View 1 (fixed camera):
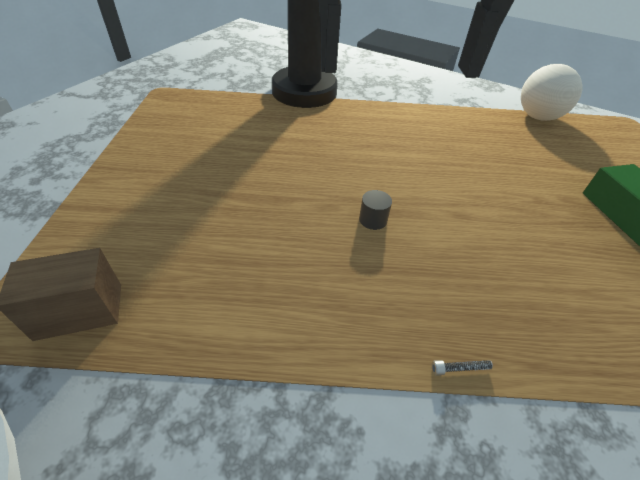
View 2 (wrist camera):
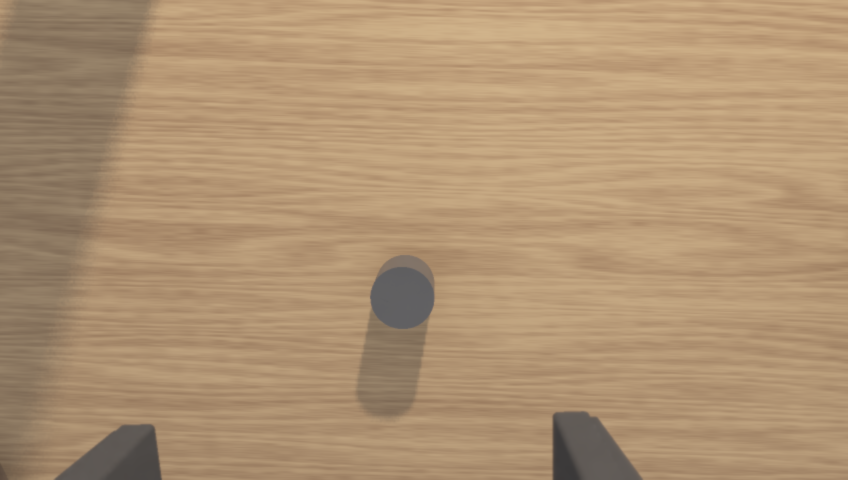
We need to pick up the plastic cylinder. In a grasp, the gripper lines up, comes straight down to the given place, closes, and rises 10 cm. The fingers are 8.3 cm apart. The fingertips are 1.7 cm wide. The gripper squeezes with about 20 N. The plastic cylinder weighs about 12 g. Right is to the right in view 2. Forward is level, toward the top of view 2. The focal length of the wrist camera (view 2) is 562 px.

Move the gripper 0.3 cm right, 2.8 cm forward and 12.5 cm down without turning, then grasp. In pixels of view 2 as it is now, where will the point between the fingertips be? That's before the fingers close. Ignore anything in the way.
(401, 233)

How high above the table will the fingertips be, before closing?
1.4 cm

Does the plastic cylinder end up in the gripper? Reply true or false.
false

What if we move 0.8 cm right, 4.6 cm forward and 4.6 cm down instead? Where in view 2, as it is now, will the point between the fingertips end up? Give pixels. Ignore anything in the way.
(401, 214)

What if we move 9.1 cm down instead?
(389, 323)

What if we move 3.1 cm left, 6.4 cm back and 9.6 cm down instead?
(314, 473)

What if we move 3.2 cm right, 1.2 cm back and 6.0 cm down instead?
(480, 389)
